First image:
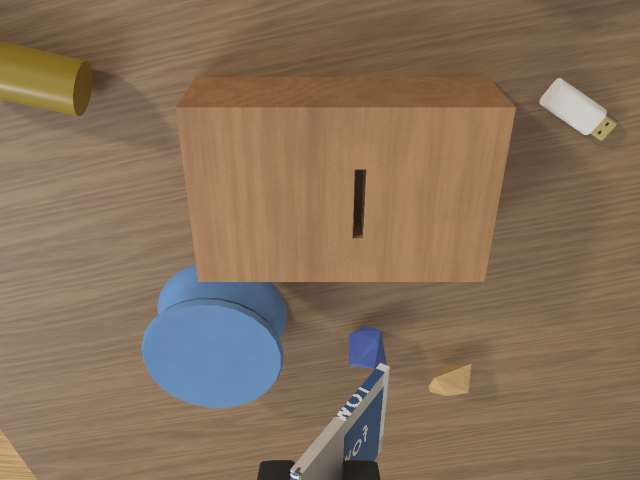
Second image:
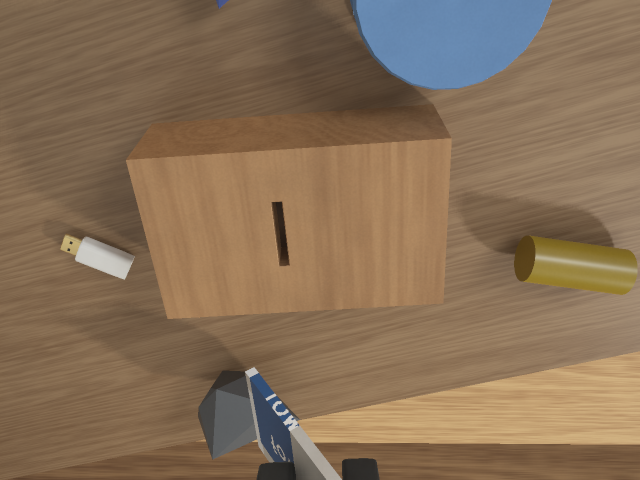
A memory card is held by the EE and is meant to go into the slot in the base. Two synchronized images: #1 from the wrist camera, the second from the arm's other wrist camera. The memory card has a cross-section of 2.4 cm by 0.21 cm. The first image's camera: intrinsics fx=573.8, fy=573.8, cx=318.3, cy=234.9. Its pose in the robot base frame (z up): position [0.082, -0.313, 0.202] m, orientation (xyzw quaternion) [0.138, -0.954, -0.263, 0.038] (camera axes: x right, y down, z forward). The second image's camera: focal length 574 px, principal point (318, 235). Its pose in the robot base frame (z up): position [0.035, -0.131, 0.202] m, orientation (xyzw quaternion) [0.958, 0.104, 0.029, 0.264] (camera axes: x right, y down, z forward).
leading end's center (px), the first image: (381, 407)
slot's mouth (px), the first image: (359, 205)
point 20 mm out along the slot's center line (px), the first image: (363, 236)
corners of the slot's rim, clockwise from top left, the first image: (355, 169), (366, 169), (363, 238), (352, 238)
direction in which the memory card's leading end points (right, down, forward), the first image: [0.55, -0.39, 0.74]
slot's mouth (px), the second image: (280, 235)
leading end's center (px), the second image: (256, 408)
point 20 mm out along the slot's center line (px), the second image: (276, 268)
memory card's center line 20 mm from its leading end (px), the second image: (305, 476)
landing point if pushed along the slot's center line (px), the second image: (278, 220)
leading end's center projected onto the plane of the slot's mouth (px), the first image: (358, 220)
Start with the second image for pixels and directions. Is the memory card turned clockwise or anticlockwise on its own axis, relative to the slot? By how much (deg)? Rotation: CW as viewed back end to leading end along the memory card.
0°
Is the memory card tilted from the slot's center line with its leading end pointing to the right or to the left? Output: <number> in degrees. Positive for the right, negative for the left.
-33
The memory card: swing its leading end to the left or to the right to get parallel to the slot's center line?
right
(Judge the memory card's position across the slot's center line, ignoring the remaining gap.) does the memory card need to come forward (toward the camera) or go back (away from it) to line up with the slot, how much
back, 5.6 mm
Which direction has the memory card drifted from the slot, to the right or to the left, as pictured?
It has drifted to the left.
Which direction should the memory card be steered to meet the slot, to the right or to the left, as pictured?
It should be steered to the right.
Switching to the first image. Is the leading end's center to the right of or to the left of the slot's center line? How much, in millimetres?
left, 0.9 mm
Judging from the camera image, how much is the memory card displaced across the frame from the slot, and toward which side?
0.9 mm toward the left
